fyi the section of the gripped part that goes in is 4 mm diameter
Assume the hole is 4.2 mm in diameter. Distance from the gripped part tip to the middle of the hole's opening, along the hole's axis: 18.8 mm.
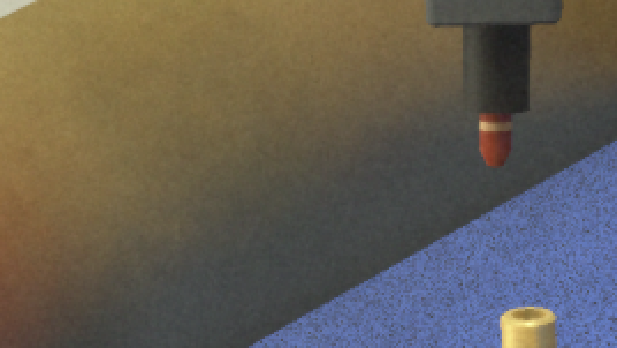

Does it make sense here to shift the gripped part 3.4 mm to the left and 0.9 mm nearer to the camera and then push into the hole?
No. That move goes the wrong way. Swing the gripped part's rear end 2° to the left, pivoting on its tip. Shift the gripped part 3.4 mm to the right and 0.9 mm nearer to the camera. Then push it straight in.

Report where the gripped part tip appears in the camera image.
[495, 165]

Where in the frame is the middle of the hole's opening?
[528, 314]

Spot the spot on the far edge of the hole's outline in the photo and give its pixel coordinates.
[528, 309]

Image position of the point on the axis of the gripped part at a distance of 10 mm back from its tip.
[496, 83]

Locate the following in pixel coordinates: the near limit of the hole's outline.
[528, 319]

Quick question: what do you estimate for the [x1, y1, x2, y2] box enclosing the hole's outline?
[511, 309, 545, 319]

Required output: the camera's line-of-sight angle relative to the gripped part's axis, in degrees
79

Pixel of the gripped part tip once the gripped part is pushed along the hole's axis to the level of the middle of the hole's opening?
[500, 312]

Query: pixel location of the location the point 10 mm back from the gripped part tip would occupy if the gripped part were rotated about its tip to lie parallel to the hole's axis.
[493, 83]

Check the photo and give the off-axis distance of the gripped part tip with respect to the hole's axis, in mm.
3.6
